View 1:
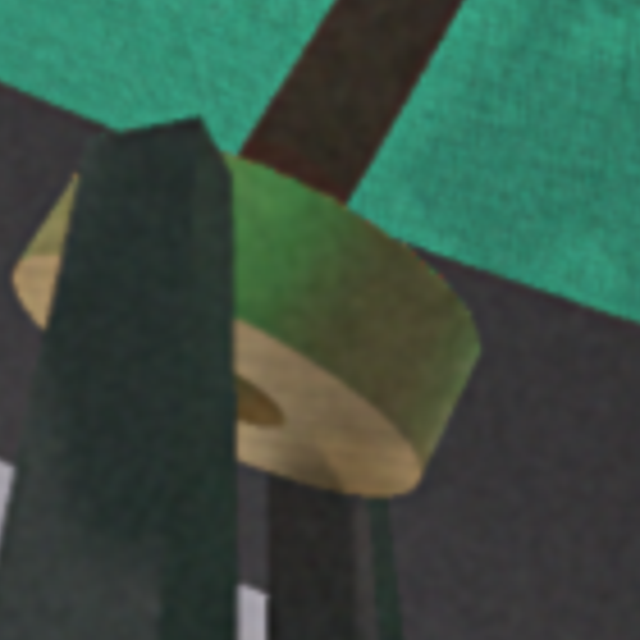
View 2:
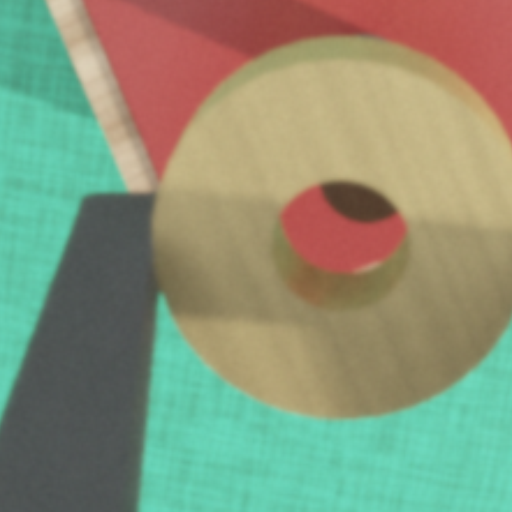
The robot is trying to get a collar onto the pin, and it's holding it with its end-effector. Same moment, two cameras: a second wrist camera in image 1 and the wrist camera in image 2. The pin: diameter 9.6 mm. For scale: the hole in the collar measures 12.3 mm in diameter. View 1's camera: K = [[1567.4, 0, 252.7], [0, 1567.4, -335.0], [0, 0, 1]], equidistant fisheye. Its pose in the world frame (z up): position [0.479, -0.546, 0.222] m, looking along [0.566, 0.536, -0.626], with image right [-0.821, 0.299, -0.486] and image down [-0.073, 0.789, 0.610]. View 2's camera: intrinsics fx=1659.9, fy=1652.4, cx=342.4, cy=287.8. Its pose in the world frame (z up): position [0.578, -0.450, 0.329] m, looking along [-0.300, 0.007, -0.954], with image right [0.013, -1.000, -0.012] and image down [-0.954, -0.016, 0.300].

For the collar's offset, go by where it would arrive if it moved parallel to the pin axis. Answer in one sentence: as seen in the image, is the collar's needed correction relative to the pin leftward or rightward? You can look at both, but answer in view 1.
Its needed correction is leftward.
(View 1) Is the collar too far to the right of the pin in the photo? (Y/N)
Y
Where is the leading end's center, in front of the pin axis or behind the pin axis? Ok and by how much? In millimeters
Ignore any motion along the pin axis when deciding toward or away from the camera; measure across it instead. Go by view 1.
0.8 mm behind
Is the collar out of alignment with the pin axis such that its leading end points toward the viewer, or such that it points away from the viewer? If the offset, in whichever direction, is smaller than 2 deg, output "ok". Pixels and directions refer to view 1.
ok
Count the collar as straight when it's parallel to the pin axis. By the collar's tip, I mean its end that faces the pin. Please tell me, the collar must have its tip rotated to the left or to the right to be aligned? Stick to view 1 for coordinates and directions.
To the right.
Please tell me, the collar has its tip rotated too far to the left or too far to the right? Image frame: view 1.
Too far to the left.
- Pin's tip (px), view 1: (292, 178)
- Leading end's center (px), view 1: (277, 267)
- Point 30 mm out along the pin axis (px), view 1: (87, 498)
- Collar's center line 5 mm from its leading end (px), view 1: (247, 320)
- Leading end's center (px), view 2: (344, 211)
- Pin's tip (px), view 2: (367, 176)
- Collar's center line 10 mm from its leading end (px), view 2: (341, 243)
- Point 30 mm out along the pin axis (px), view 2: (368, 263)
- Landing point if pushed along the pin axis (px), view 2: (345, 193)
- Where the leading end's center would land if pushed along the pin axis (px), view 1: (318, 199)
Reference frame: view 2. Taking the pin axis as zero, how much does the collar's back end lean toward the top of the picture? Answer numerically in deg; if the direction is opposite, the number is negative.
-2
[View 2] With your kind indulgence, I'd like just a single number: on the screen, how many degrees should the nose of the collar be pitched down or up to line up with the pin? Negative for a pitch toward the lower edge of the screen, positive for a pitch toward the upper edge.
-2°
